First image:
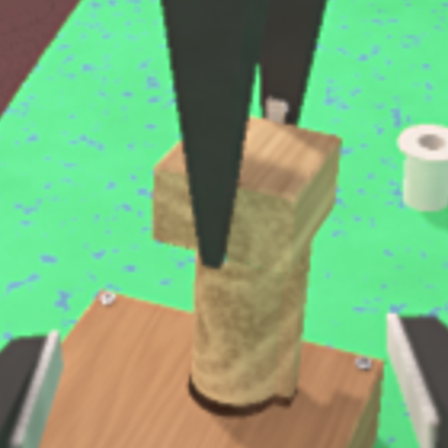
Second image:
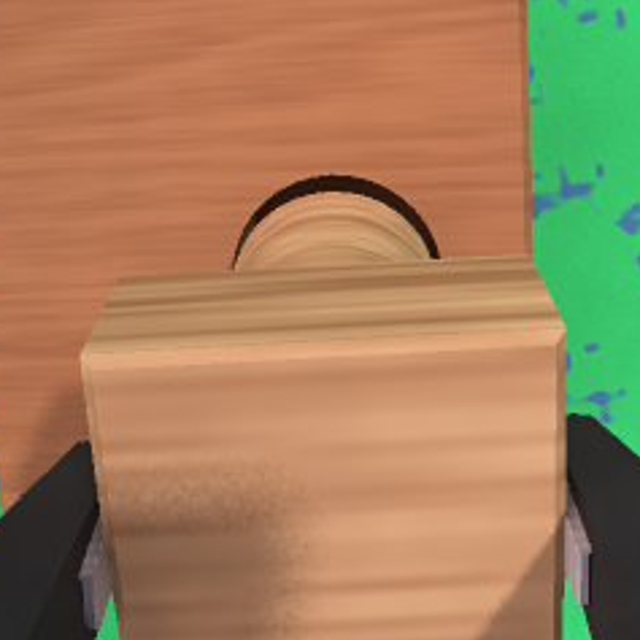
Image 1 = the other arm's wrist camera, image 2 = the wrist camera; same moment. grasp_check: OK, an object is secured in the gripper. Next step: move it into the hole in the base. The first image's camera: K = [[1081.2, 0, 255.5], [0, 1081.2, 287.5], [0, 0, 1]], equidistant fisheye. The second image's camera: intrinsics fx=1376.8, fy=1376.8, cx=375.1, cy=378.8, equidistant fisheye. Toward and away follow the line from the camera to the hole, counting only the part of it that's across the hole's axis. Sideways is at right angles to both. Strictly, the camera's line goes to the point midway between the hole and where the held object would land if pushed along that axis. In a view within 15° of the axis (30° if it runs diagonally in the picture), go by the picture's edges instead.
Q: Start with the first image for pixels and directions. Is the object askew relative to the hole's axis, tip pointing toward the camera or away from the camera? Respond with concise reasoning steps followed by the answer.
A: Tip at (237, 374)
50 mm back along its center line: (245, 233)
If it were straight, that would be at (233, 242)
The difference has a component of 9.3 px away from the camera
At about 2.2 px/mm, that's 9.3 / 2.2 = 4.2 mm
Its tail end leans asin(4.2 / 50) = 5° that way, so its tip points toward the camera
=> Toward
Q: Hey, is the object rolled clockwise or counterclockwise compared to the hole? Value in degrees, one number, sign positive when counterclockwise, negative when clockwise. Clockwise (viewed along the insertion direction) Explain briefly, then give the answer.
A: Across its tip, its midline runs from (188, 360) to (286, 389)
Matched to the hole, that would run from (188, 360) to (286, 389)
So it's rolled about 0°
=> 0
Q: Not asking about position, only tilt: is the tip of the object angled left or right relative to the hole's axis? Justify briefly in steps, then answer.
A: Tip at (237, 374)
50 mm back along its center line: (245, 233)
If it were straight, that would be at (233, 242)
The difference has a component of 12.5 px right
At about 3.66 px/mm, that's 12.5 / 3.66 = 3.4 mm
Its tail end leans asin(3.4 / 50) = 4° that way, so its tip points left
=> Left
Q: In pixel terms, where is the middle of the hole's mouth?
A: (235, 383)
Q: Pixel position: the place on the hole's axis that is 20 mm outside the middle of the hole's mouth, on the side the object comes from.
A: (233, 334)
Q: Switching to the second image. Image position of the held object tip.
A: (334, 291)
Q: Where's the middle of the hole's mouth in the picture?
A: (336, 278)
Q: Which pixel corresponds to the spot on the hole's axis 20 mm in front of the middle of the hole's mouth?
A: (320, 321)
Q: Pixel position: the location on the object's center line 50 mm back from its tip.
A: (335, 439)
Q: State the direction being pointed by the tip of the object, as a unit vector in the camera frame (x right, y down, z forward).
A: [-0.03, -0.36, 0.93]
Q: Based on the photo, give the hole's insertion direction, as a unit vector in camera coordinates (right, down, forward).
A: [0.08, -0.33, 0.94]
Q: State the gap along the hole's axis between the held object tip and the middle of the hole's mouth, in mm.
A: 4.0 mm
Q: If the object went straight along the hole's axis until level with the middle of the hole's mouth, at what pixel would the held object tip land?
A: (337, 283)
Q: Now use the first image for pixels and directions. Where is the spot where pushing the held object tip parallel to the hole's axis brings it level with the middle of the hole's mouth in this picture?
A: (237, 384)
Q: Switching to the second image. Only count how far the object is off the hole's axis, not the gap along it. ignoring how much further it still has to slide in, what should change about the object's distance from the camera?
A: make it closer
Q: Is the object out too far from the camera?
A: Yes
